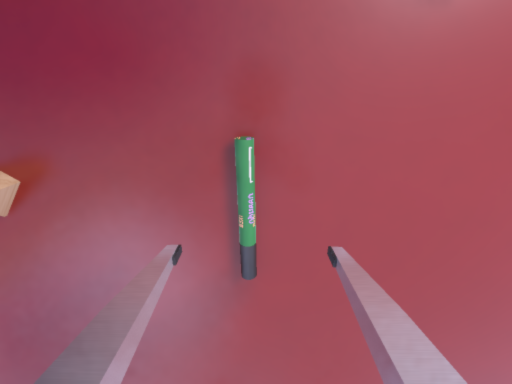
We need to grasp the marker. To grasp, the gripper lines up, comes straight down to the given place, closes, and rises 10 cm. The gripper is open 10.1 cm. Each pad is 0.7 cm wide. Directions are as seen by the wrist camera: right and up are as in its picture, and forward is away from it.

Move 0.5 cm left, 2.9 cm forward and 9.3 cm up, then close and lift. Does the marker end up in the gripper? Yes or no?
No

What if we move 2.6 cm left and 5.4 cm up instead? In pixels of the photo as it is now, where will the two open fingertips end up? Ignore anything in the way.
(144, 169) and (289, 171)

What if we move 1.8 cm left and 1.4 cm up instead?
(156, 228) and (301, 230)

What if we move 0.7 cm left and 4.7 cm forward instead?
(189, 235) and (303, 237)

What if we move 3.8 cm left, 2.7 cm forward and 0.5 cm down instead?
(144, 246) and (270, 248)
